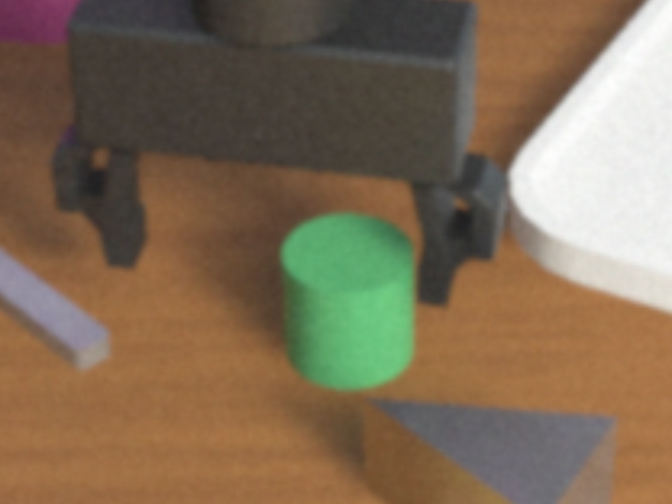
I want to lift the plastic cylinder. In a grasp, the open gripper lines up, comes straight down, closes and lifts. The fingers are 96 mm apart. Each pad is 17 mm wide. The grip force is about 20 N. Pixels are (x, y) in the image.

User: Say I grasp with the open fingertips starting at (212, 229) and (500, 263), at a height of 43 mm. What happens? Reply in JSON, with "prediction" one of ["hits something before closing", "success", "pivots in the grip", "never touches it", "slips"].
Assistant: {"prediction": "never touches it"}
